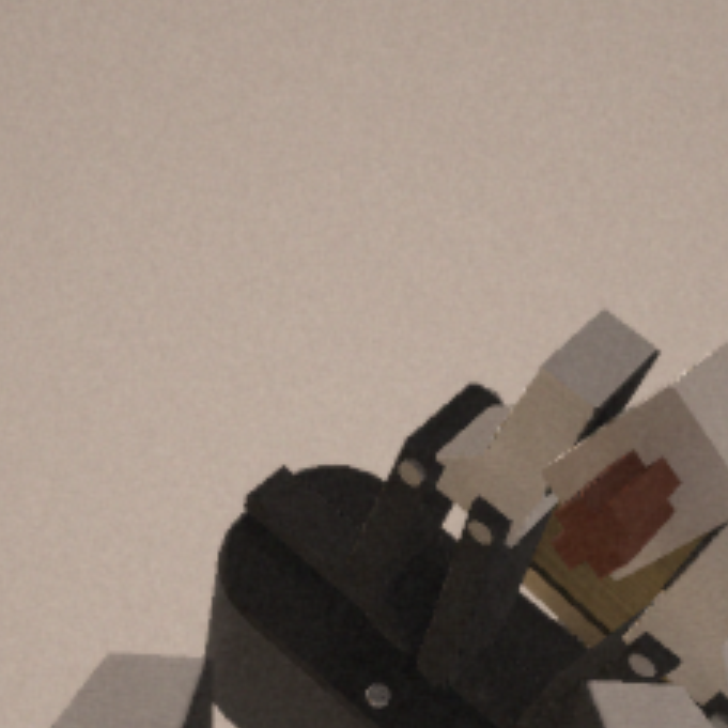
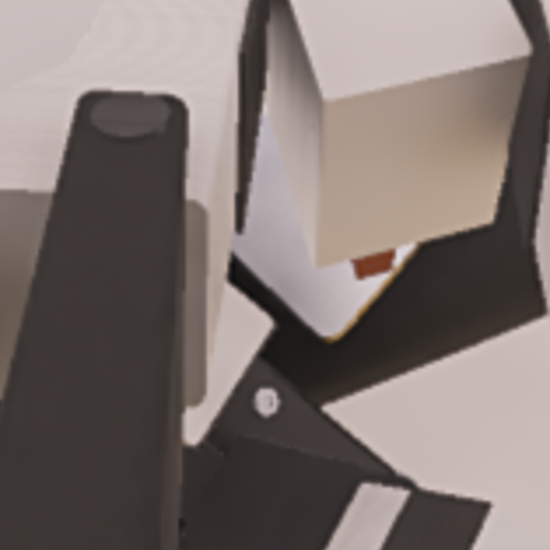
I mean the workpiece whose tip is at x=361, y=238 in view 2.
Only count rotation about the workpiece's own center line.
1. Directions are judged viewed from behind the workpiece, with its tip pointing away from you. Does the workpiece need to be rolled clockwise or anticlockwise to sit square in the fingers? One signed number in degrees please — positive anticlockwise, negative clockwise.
-19
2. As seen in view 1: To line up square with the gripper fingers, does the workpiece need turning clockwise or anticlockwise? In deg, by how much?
Anticlockwise, 19°
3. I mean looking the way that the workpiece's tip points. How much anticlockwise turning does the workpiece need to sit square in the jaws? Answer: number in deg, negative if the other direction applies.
-19
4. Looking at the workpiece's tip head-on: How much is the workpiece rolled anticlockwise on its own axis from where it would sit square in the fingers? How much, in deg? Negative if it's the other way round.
-19
